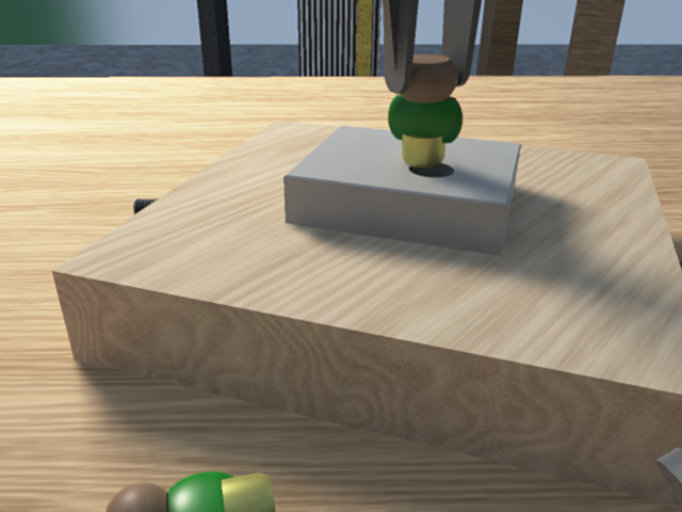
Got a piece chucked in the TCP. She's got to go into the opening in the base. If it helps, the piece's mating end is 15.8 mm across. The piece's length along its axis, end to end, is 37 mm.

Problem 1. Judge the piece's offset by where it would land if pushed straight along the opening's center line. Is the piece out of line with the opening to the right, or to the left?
left

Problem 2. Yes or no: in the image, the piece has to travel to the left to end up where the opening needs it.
No

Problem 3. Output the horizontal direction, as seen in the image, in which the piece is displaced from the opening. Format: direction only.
left

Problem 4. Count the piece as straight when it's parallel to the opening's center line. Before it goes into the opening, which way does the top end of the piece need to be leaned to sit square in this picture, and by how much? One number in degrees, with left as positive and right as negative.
-2°

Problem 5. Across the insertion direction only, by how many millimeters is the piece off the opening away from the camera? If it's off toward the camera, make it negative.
+4.0 mm
